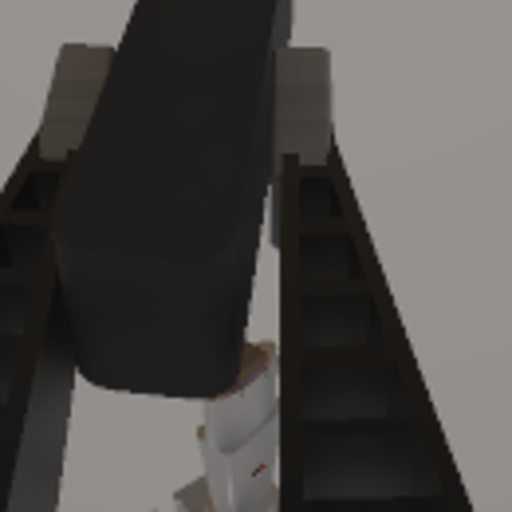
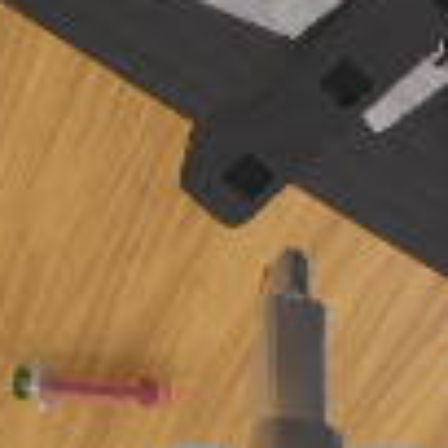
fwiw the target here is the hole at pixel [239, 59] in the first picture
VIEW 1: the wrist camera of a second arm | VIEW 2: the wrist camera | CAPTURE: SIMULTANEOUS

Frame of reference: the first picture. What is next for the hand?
Tilt the grasped insert's back end 3 degrees away from the viewer, pivoting on its leading end. Roll it 33 degrees clockwise, as seen from its back end. Shift the grasped insert 1.2 mm to the right and 12.3 mm away from the viewer. Then push it straight in.
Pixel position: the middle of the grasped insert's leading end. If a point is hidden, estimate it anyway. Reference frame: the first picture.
(240, 353)
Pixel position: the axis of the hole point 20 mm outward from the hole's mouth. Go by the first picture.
(241, 144)
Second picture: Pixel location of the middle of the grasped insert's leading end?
(282, 287)
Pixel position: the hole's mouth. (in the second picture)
(248, 176)
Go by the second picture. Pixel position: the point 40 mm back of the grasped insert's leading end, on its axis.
(288, 408)
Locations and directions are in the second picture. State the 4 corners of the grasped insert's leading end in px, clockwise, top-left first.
(265, 264), (308, 272), (299, 309), (257, 302)
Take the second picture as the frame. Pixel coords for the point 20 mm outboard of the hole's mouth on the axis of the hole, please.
(244, 214)
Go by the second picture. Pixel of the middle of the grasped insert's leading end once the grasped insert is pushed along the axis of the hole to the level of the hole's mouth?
(286, 143)
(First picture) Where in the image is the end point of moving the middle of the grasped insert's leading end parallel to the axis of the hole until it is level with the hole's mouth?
(233, 101)
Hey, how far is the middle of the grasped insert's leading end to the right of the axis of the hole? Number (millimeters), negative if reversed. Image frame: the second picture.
8.4
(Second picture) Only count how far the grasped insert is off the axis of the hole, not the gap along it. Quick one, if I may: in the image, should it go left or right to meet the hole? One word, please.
left
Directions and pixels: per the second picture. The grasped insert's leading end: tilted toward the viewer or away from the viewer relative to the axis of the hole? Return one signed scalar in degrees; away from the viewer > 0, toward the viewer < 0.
2
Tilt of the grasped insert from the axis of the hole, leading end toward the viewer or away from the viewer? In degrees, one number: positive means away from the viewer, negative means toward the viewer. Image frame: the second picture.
2
